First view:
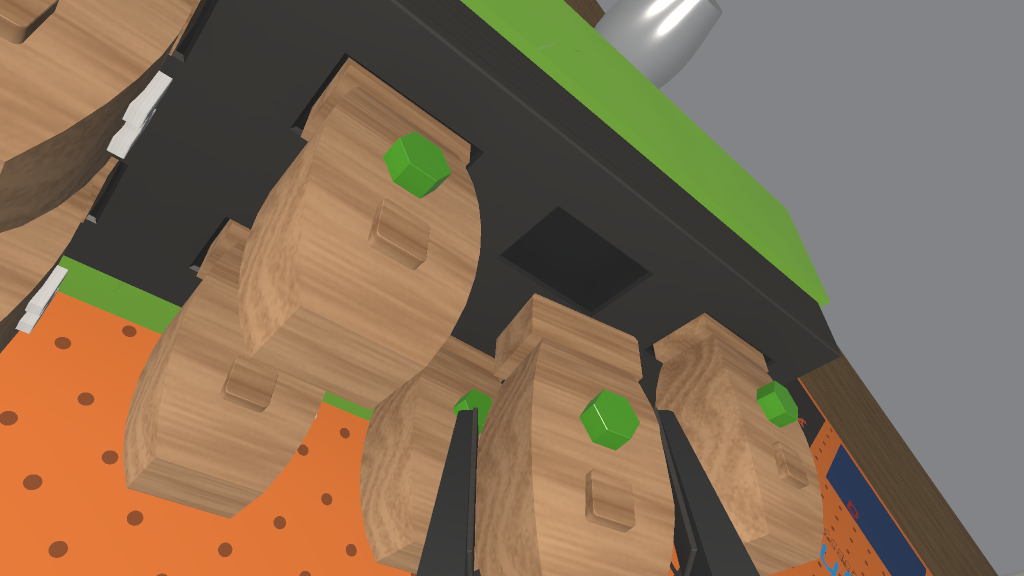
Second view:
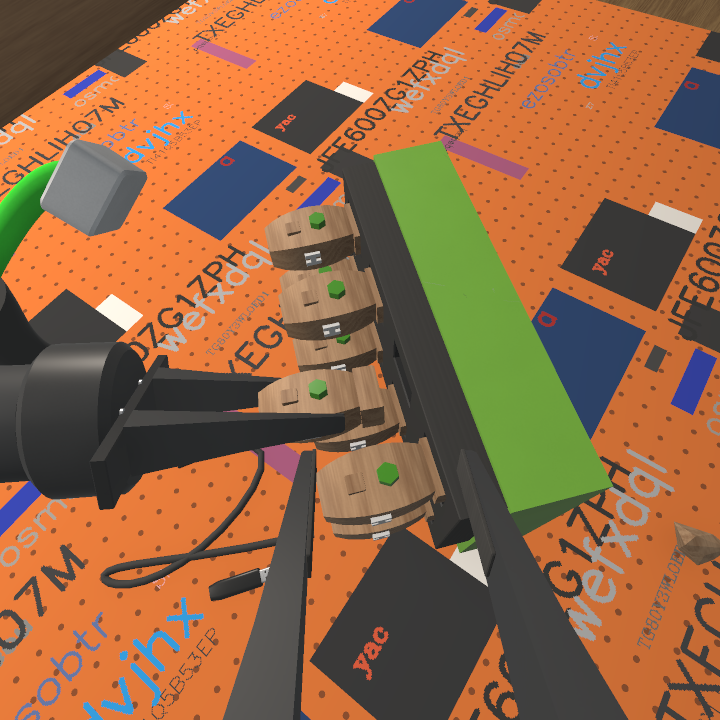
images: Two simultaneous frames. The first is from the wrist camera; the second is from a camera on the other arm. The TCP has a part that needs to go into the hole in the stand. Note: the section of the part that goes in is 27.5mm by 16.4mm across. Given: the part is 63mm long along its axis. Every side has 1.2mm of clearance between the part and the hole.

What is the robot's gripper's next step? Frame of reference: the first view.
Tilt the part's back end 2 deg right and 3 deg away from the camera, pivoting on its leading end. Twist it 12 deg clockwise, as seen from its back end. Move the part 3.6 mm right and 8.9 mm towards the camera. Then slide it straight in.

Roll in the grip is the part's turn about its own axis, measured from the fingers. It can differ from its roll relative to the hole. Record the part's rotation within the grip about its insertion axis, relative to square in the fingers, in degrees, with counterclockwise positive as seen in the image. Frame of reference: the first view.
-28°

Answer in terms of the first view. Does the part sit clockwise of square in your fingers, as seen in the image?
Yes

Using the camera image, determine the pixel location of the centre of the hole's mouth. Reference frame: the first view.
(575, 266)

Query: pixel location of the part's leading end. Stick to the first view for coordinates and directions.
(566, 335)

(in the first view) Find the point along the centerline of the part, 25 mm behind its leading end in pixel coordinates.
(569, 427)

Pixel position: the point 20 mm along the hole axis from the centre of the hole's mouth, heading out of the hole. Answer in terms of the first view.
(582, 332)

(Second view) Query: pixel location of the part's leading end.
(379, 394)

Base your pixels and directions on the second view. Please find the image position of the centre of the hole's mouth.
(401, 374)

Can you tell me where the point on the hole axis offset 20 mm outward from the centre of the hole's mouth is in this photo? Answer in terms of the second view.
(364, 383)

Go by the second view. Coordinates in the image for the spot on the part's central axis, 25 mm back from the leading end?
(332, 402)

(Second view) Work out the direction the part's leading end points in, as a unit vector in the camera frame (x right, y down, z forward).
[0.98, -0.17, 0.03]

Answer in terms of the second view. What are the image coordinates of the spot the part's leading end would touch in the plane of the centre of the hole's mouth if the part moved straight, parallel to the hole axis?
(403, 388)

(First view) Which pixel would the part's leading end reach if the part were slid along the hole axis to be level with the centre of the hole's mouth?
(563, 293)

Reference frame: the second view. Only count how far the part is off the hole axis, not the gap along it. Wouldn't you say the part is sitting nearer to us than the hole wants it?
No

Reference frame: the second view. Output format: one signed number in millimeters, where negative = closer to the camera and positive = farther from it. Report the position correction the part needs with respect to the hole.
-6.1

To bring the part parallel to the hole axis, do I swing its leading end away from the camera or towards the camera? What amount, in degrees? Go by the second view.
1 deg away
